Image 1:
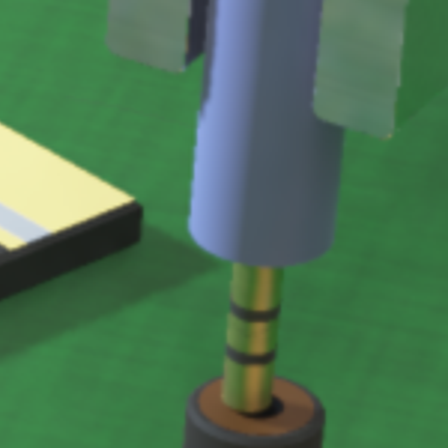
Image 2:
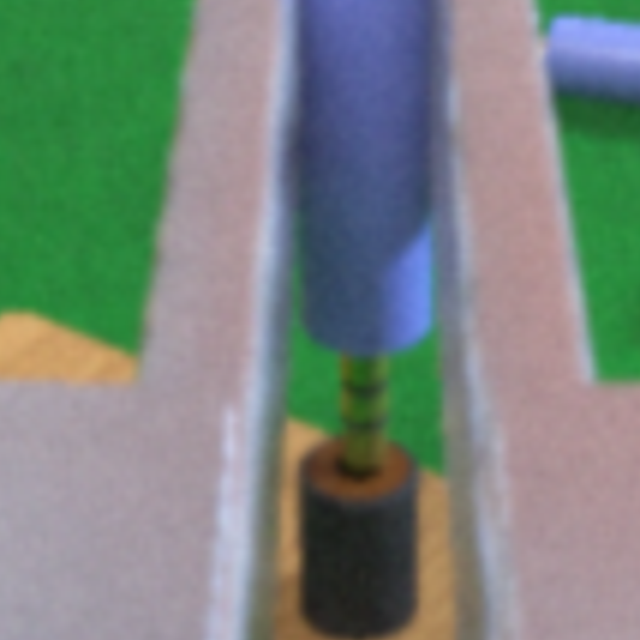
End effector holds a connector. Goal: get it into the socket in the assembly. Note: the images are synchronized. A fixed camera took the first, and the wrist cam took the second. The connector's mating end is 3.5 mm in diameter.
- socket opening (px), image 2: (358, 467)

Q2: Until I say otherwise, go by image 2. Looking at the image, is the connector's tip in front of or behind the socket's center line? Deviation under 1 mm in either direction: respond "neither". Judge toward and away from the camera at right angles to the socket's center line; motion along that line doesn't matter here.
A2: neither

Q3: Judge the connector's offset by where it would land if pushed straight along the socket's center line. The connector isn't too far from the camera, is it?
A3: Yes, it is.
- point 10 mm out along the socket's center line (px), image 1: (268, 281)
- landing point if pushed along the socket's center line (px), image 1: (245, 406)

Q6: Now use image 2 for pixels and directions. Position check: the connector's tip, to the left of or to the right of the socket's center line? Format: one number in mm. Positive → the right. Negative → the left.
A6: +1

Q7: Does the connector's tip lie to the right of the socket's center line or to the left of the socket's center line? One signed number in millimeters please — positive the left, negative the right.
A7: -1
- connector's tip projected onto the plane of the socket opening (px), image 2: (364, 462)
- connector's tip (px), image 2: (364, 461)
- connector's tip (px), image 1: (246, 404)
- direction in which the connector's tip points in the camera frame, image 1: [-0.12, 0.86, 0.50]
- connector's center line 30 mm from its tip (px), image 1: (281, 23)
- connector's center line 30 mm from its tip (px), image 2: (364, 138)
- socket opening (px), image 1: (256, 405)
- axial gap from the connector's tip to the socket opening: 0 mm

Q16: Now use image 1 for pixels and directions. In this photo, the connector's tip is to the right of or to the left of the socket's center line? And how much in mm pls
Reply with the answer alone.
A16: left, 1 mm

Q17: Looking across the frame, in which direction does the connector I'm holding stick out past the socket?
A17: To the left.
